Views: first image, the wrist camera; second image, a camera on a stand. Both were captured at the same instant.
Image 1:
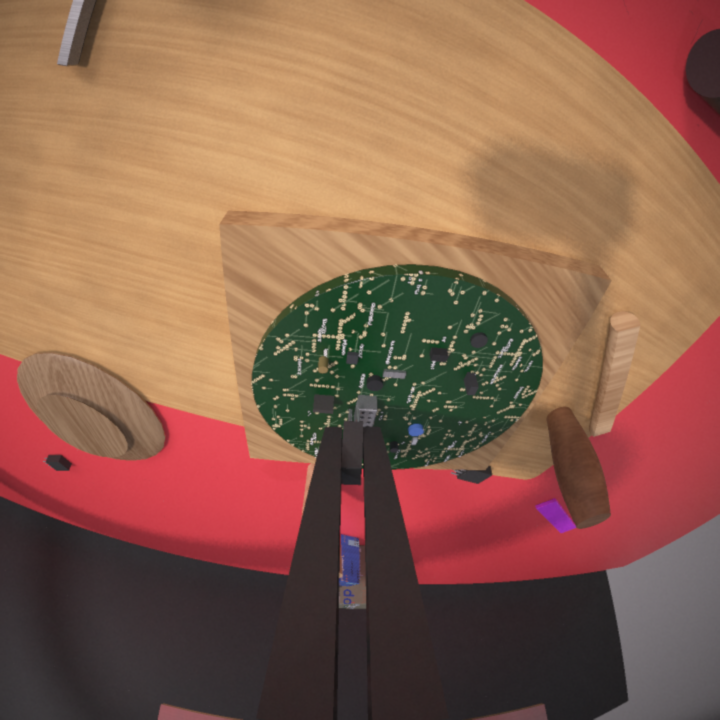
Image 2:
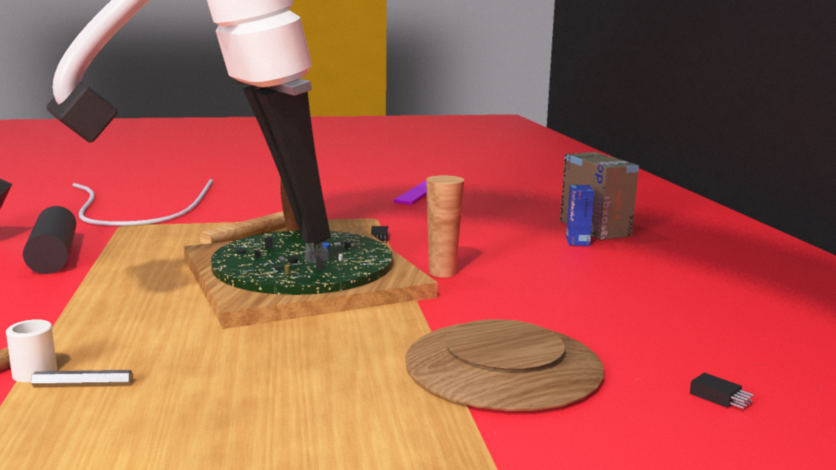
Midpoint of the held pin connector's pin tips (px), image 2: (314, 250)
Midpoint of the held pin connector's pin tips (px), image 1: (354, 417)
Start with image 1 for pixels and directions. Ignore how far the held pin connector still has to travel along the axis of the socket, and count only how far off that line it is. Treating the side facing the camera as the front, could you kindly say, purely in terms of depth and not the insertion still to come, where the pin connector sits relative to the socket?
In front of it
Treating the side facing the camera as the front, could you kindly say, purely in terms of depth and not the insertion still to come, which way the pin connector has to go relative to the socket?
Toward the back
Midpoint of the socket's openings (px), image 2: (316, 249)
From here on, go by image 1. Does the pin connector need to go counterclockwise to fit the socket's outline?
No
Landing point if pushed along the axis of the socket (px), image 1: (354, 414)
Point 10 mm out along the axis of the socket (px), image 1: (365, 438)
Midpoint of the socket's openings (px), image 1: (365, 420)
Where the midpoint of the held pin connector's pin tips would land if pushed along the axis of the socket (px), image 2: (314, 252)
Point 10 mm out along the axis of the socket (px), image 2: (316, 236)
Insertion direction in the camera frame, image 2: [-0.02, 0.96, 0.28]
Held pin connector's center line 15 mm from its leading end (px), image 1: (352, 446)
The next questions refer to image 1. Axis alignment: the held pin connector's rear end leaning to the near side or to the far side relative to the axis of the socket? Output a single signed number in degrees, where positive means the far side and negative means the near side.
0
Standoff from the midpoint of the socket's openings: 1.5 mm
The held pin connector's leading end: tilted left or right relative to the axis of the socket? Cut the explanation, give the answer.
Right
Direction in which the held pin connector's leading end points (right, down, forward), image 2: [-0.03, 0.95, 0.32]
